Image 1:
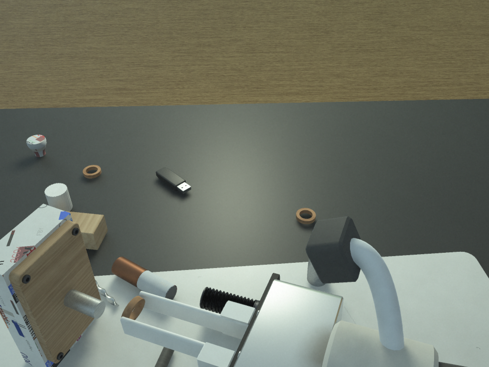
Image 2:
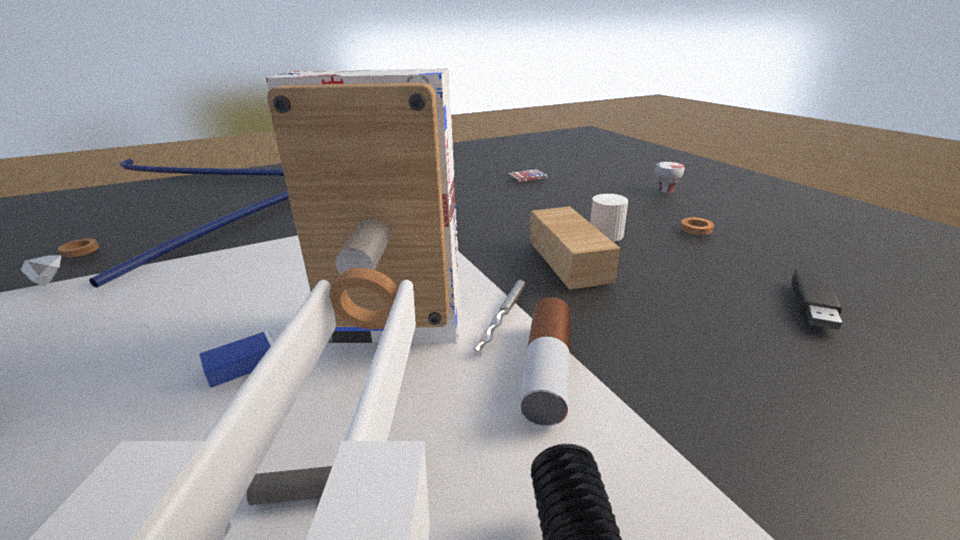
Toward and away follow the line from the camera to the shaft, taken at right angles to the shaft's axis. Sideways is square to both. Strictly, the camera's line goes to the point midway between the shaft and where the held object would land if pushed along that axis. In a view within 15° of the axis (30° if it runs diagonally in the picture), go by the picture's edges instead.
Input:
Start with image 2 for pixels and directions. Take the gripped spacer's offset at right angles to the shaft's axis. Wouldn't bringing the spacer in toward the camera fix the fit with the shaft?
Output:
No

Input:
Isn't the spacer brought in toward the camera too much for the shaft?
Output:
Yes

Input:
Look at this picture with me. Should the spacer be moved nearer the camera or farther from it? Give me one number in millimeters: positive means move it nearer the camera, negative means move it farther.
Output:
-6 mm

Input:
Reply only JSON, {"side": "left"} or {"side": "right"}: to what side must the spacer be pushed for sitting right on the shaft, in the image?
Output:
{"side": "left"}

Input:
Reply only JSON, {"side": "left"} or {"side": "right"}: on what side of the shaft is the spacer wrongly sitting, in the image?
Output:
{"side": "right"}

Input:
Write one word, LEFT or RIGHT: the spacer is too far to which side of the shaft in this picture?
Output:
RIGHT

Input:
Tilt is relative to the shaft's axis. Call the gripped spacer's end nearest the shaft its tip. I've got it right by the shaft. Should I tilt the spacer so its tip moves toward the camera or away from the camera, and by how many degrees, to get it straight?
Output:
Tip away from the camera, 12°

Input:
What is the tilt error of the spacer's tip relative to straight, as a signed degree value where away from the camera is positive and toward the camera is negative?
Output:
-12°

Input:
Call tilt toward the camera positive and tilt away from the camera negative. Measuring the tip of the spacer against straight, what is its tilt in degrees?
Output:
+12°
